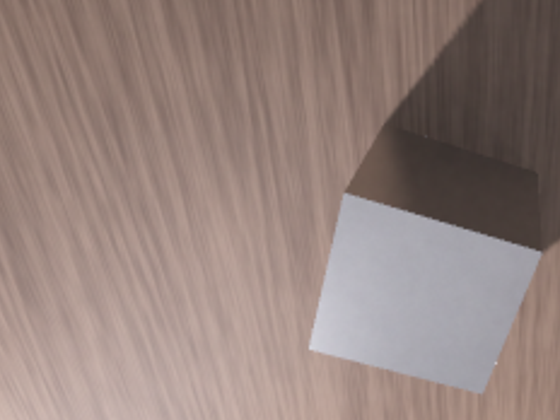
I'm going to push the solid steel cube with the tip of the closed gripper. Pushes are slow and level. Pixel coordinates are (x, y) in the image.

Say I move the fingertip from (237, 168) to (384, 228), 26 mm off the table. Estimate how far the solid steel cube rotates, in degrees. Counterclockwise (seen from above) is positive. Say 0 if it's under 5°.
0

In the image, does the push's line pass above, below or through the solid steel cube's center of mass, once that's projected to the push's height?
Through it

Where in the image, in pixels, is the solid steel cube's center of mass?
(431, 254)

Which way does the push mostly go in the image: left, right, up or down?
right
